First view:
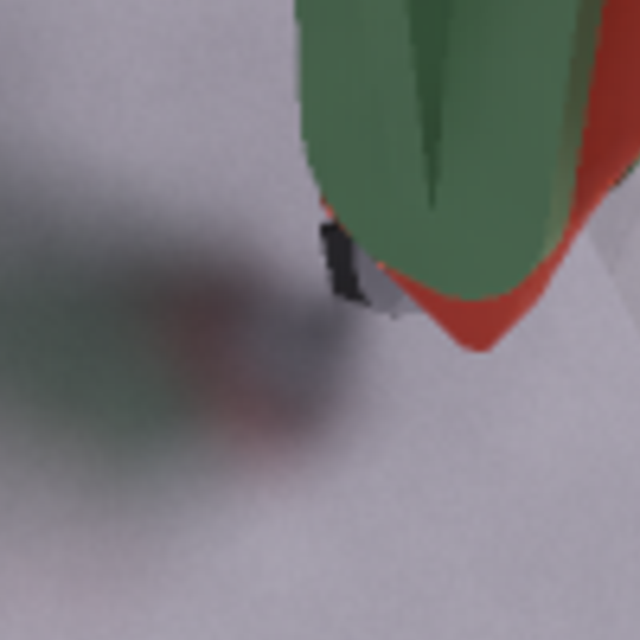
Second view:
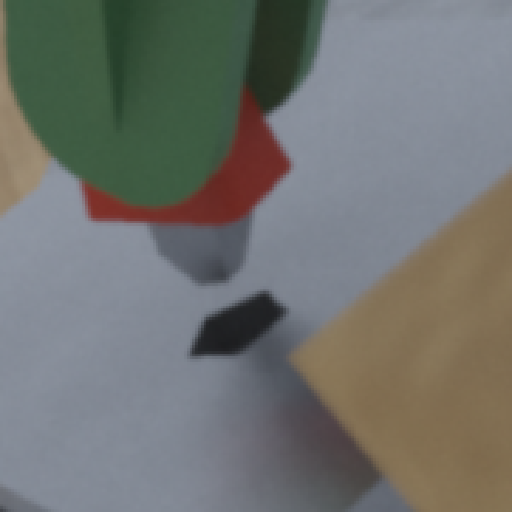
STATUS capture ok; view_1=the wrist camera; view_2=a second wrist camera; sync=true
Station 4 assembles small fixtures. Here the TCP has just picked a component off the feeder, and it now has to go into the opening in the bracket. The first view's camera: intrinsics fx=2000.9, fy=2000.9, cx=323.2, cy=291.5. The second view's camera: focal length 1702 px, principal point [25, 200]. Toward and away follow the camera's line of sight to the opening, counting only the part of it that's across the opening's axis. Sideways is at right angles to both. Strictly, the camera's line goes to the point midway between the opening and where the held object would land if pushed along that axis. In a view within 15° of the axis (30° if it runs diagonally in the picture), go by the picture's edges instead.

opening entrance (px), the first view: [369, 260]
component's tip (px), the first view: [385, 292]
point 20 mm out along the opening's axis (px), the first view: [501, 162]
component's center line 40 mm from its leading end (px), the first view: [623, 28]
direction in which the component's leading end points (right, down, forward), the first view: [-0.38, 0.45, 0.80]
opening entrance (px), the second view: [236, 325]
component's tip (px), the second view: [219, 271]
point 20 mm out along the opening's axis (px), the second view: [136, 151]
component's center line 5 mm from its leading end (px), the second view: [202, 228]
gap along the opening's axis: 3.6 mm
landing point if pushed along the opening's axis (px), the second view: [236, 301]
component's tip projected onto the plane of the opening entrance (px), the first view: [363, 308]

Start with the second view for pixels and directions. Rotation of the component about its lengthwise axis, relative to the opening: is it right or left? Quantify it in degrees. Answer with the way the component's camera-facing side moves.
right, 17°

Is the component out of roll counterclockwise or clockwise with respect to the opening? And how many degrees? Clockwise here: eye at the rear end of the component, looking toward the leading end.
counterclockwise, 17°

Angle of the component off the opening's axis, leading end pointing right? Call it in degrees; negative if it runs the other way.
-8

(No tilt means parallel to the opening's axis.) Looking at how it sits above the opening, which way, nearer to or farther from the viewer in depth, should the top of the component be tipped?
Away from the viewer

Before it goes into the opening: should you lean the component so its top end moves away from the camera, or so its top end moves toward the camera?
away

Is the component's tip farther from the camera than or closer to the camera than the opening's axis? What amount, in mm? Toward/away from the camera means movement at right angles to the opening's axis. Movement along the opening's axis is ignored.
farther, 4.7 mm
